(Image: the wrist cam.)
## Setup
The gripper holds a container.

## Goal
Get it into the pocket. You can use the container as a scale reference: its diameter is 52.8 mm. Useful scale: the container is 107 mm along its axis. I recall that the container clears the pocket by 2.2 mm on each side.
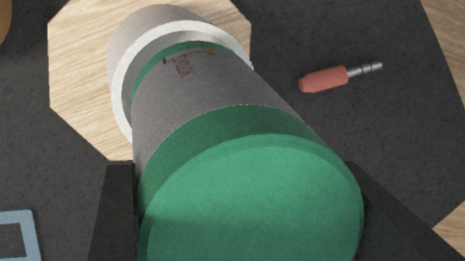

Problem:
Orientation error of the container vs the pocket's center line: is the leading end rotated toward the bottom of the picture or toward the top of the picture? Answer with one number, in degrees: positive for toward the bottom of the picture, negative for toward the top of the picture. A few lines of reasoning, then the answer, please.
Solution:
Leading end at [194, 102]
50 mm back along its center line: [215, 149]
If it were straight, that would be at [225, 147]
The difference has a component of 2.0 px toward the bottom of the picture
At about 2.91 px/mm, that's 2.0 / 2.91 = 0.7 mm
Its rear end leans asin(0.7 / 50) = 1° that way, so its leading end points toward the top of the picture
=> -1

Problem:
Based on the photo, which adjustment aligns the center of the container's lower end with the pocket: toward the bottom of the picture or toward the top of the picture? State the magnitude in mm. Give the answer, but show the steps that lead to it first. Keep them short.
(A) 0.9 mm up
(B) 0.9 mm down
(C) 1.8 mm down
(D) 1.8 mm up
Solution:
Leading end at [194, 102], pocket at [185, 94]
Gap along the axis ≈ 16.2 mm
Pushed straight in, it lands at [187, 92]
Its miss has a component of 2.0 px toward the top of the picture
Scale that way ≈ 2.18 px/mm
Offset = 2.0 / 2.18 = 0.9 mm
=> B

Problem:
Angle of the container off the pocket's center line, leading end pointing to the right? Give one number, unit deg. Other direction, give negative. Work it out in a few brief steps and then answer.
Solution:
Leading end at [194, 102]
50 mm back along its center line: [215, 149]
If it were straight, that would be at [225, 147]
The difference has a component of 9.8 px to the left
At about 3.02 px/mm, that's 9.8 / 3.02 = 3.2 mm
Its rear end leans asin(3.2 / 50) = 4° that way, so its leading end points to the right
=> +4
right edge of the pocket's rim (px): [247, 93]
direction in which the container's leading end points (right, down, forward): [-0.01, -0.29, 0.96]
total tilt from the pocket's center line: 4°
